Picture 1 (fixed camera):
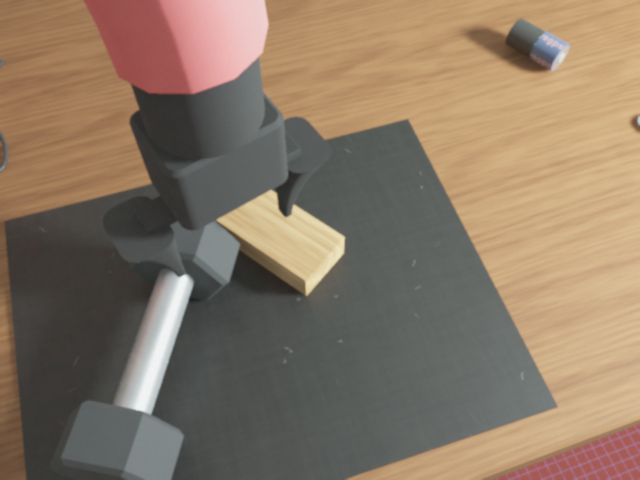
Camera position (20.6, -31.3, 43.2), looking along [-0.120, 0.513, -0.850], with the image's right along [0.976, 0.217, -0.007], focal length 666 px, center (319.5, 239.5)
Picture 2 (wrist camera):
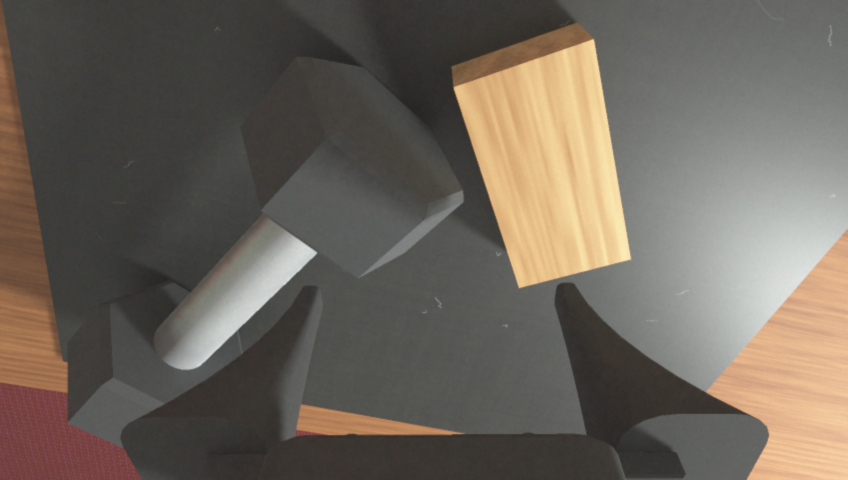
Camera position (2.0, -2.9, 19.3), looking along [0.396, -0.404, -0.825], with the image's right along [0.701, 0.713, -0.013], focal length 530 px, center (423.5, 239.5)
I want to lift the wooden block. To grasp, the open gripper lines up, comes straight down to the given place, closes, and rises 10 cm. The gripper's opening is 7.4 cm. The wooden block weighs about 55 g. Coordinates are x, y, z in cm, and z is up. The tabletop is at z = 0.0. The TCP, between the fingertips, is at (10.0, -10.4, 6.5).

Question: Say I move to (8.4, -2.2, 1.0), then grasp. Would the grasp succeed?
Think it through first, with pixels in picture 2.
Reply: Open fingertips: (469, 30) and (696, 25)
Their height above the table: 1.0 cm
Way in: clear.
The fingers overlap it by 1.3 cm from their tips.
They meet a corner or a slope.
That's too steep for friction to hold.
Answer: No.

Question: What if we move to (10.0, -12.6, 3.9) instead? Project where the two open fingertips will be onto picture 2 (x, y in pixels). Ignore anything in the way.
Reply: (295, 283) and (492, 281)
